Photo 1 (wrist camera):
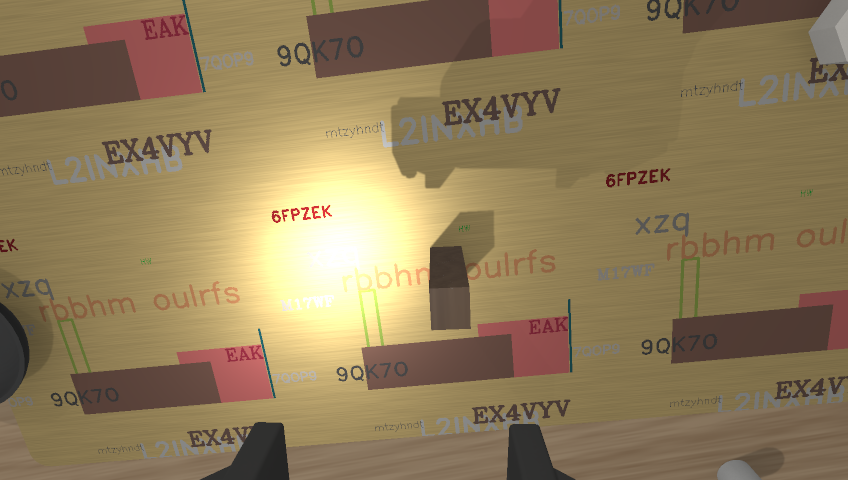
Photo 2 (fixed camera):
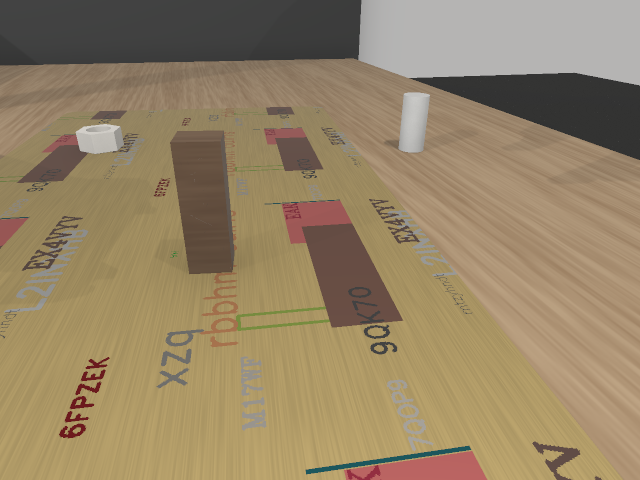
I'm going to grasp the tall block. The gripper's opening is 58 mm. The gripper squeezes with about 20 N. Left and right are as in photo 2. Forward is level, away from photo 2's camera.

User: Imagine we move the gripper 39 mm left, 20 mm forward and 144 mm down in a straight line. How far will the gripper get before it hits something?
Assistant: All the way
